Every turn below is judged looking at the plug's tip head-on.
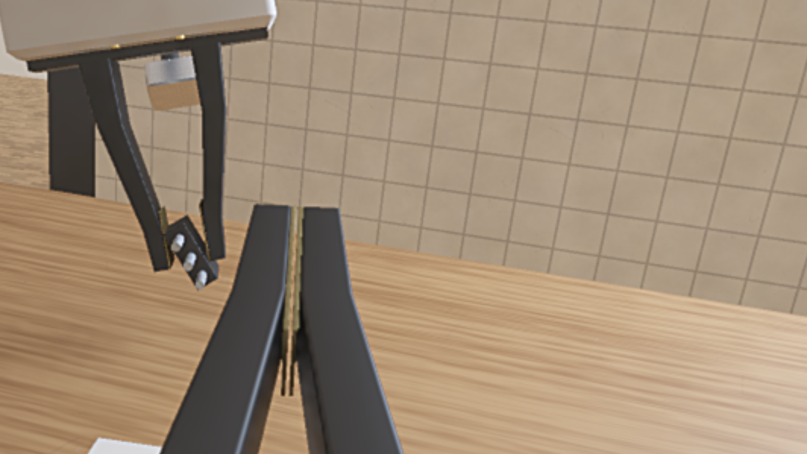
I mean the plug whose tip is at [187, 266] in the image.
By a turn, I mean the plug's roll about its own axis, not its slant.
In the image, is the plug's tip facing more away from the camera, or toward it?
Toward
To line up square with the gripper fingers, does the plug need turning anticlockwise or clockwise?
Clockwise
